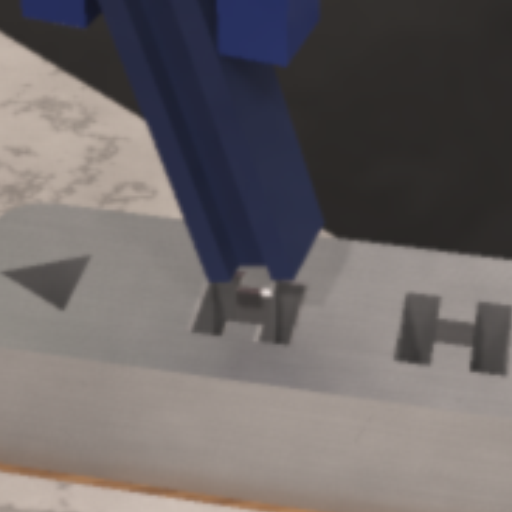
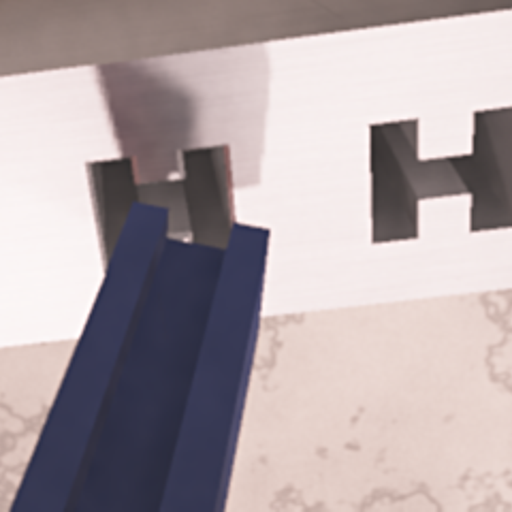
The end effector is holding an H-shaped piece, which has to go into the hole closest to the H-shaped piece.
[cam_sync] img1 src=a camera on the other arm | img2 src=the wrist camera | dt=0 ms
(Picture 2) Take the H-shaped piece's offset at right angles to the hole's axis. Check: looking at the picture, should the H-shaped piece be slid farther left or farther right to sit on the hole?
Farther left
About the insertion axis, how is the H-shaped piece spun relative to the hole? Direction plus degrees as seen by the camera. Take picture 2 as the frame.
CW 9°
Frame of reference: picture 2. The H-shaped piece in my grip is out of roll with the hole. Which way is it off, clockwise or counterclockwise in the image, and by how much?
Clockwise, by 9°.
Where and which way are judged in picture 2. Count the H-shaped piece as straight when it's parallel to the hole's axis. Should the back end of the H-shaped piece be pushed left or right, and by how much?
Right, 18°
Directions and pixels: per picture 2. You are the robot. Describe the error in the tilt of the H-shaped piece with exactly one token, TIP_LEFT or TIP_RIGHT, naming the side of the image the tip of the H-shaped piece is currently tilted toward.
TIP_RIGHT
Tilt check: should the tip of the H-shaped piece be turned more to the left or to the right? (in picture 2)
left
